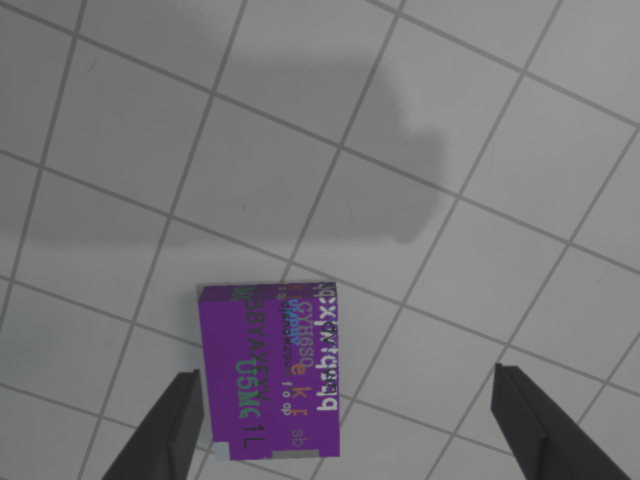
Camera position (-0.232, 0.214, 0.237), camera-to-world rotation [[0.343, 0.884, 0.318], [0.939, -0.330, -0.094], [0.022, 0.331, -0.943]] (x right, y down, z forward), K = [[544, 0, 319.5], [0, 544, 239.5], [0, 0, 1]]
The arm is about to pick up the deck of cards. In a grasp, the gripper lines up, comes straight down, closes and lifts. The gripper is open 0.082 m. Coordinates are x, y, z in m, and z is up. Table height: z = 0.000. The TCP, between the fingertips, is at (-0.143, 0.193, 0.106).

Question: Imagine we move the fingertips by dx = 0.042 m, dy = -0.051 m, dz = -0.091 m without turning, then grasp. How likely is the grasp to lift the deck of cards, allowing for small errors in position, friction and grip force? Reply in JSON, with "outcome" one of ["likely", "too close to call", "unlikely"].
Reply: {"outcome": "too close to call"}

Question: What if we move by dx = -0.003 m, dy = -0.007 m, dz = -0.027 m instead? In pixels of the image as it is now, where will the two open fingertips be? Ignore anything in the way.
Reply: (192, 341) and (441, 336)

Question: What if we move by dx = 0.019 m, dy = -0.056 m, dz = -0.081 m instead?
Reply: (138, 356) and (322, 352)

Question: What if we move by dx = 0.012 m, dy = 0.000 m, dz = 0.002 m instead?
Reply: (219, 430) and (504, 423)

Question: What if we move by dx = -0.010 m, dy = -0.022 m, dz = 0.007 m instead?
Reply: (106, 402) and (411, 395)

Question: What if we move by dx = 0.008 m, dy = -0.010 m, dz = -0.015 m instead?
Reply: (192, 395) and (452, 389)

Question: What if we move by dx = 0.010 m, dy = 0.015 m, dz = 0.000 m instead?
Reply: (265, 404) and (551, 398)

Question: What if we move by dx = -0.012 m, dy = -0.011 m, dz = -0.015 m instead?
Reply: (160, 342) and (431, 337)
